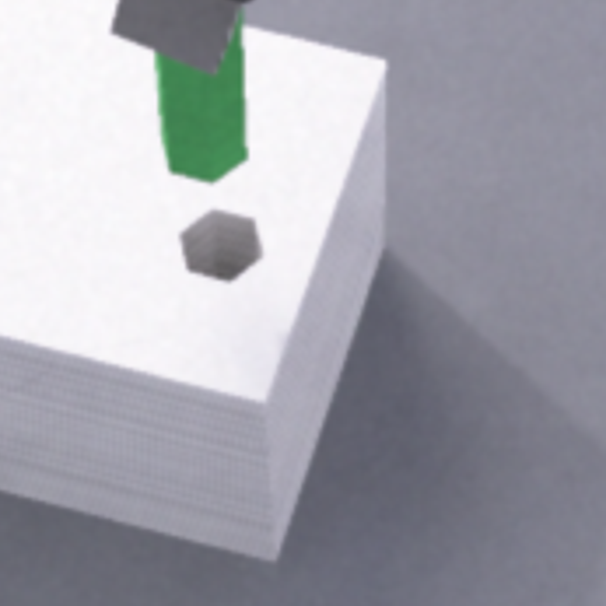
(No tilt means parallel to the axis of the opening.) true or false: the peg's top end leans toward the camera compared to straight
false
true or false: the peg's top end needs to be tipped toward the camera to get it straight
true
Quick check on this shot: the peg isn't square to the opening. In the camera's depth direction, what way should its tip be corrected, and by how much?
Away from the camera, 4°
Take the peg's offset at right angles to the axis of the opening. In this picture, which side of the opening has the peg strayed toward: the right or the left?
It has strayed toward the left.
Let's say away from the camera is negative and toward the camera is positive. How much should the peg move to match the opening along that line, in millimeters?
+2.1 mm
